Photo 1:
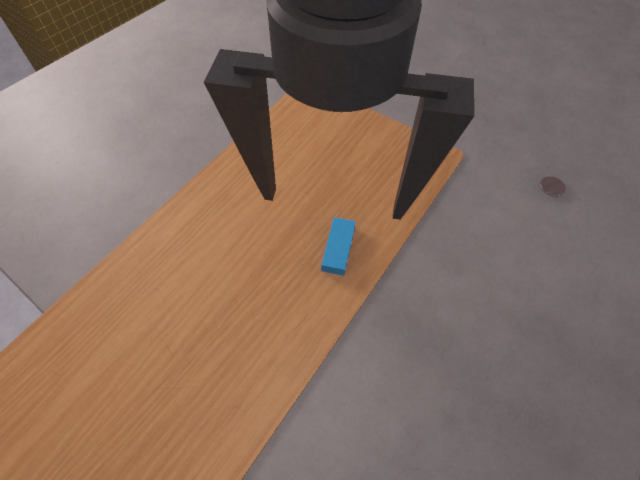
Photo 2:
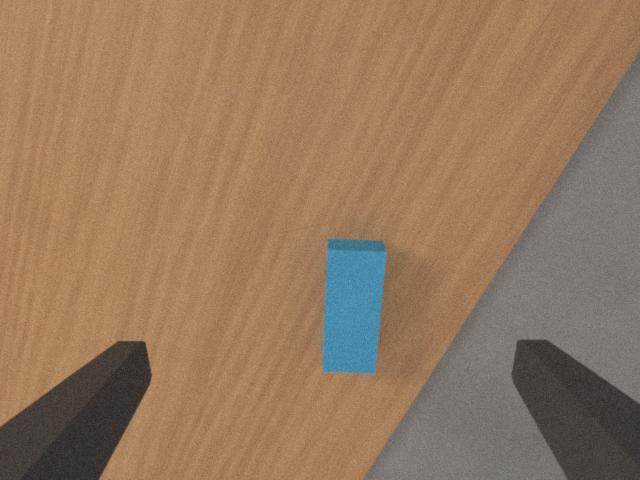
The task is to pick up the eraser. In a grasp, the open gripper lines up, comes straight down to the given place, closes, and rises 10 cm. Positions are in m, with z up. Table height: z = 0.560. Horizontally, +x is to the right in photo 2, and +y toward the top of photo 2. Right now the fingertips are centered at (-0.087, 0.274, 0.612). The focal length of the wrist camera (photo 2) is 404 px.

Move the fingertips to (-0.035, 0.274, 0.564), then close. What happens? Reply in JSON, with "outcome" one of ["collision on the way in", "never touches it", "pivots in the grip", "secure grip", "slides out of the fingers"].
{"outcome": "collision on the way in"}

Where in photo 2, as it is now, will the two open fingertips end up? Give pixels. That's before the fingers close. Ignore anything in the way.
(333, 284) and (594, 282)

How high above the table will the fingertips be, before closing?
0.004 m

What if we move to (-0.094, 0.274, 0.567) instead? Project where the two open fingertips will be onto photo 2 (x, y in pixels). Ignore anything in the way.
(178, 285) and (442, 284)

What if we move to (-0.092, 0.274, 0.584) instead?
(168, 307) and (462, 305)

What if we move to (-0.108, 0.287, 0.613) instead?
(59, 319) and (440, 317)
